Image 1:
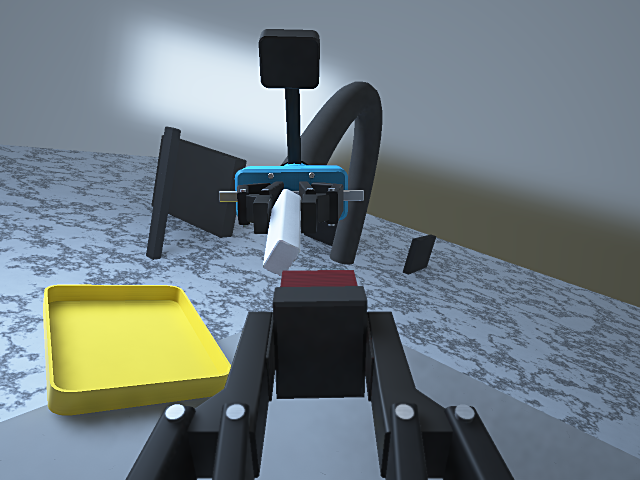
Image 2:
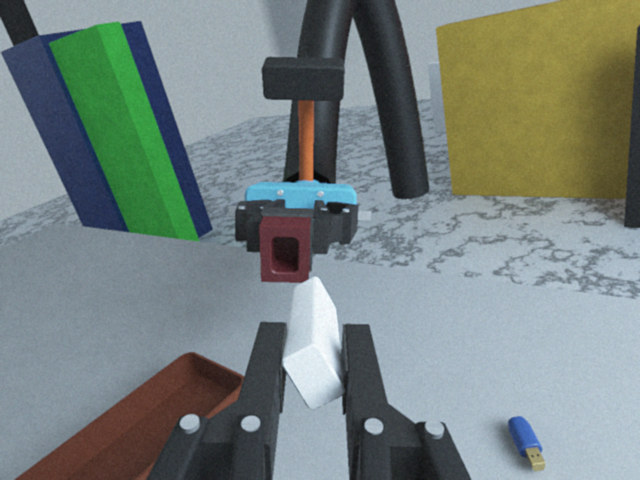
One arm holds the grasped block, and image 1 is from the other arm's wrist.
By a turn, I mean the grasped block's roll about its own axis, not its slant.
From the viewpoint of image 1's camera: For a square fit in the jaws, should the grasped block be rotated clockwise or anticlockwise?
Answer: Anticlockwise
